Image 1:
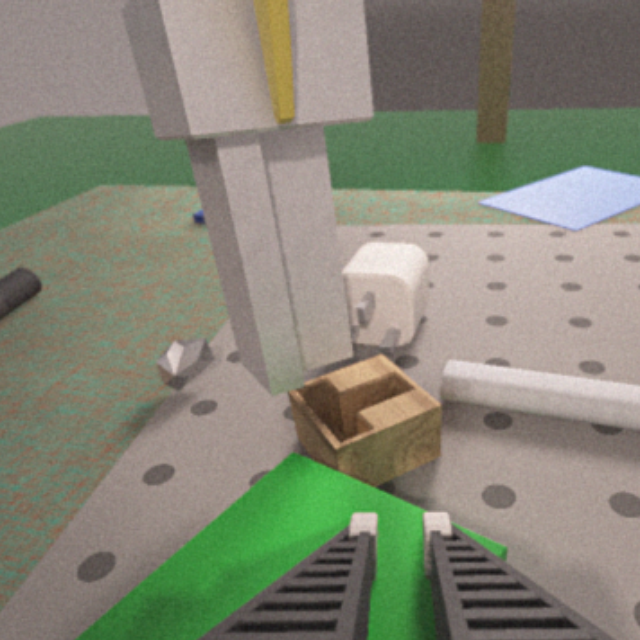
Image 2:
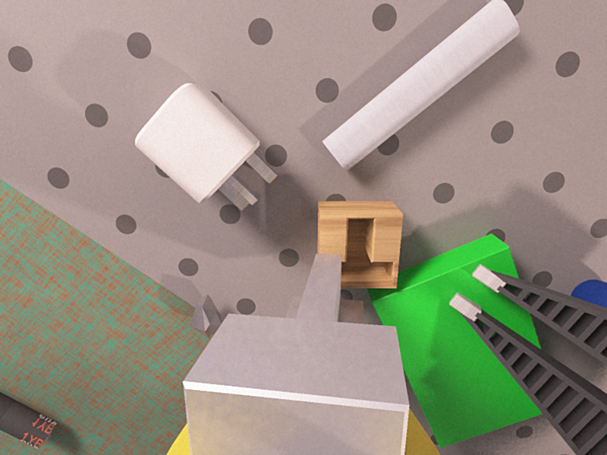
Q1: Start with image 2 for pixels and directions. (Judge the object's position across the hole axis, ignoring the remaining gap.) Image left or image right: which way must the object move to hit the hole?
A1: Image right
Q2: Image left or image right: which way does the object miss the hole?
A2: Image left
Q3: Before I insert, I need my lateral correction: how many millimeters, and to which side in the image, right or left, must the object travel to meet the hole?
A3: 20.5 mm, right
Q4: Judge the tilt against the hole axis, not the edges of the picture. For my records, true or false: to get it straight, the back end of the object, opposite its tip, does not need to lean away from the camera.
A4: False
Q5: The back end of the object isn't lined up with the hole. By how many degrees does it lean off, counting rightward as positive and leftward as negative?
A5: -7°
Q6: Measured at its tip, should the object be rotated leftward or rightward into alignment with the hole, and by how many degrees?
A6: Leftward, 7°
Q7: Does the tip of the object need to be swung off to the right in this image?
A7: No.
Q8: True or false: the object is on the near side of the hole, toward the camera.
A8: False
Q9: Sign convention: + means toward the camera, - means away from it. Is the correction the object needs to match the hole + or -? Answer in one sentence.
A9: The correction is +.
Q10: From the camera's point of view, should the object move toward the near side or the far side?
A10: Toward the near side.
